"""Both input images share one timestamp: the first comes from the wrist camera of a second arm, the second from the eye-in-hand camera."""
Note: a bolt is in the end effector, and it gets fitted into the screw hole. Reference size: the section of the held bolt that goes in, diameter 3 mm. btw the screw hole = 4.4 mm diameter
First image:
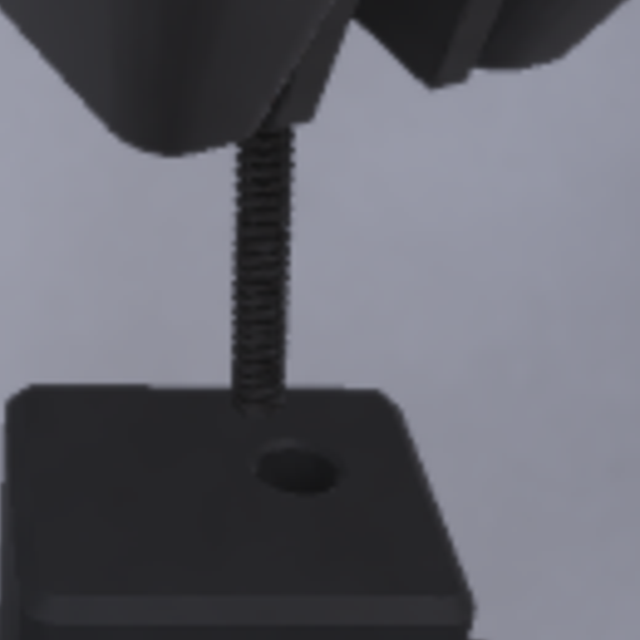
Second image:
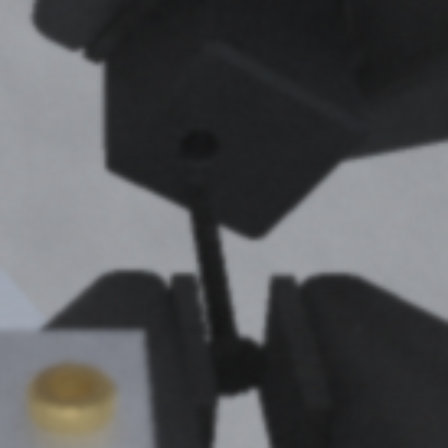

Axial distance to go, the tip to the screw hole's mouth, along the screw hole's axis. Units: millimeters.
1.9 mm
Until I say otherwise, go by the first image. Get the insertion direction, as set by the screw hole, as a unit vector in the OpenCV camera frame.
[-0.05, 0.80, 0.59]
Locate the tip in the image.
(257, 403)
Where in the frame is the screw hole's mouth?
(297, 466)
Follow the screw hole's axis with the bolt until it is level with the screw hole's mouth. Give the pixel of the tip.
(253, 433)
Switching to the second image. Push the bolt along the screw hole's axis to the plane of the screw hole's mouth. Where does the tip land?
(196, 173)
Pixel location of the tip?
(198, 185)
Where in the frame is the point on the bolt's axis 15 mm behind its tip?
(216, 291)
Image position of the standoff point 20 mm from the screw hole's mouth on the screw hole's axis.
(213, 282)
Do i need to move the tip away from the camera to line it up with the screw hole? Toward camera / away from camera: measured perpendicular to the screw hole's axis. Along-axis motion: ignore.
no
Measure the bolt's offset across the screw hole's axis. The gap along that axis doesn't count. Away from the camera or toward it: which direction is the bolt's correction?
Toward the camera.
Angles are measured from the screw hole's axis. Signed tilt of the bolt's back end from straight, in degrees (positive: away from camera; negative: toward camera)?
+4°
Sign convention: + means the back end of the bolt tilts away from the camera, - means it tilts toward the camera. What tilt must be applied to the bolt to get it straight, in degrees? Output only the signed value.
-4
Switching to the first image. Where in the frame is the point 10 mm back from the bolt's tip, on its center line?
(262, 232)
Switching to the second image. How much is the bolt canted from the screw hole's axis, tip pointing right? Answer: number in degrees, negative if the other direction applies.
-3
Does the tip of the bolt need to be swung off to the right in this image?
Yes.
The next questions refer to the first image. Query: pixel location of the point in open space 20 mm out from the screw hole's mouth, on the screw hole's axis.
(353, 107)
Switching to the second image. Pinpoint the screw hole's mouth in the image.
(199, 148)
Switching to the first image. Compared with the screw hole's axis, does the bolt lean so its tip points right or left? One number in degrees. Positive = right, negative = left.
5
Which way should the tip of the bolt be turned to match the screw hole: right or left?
Left
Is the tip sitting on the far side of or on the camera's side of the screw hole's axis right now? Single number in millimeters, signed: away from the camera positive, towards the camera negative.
2.5
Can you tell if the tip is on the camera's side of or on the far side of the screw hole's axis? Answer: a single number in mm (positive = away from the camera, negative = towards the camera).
2.5
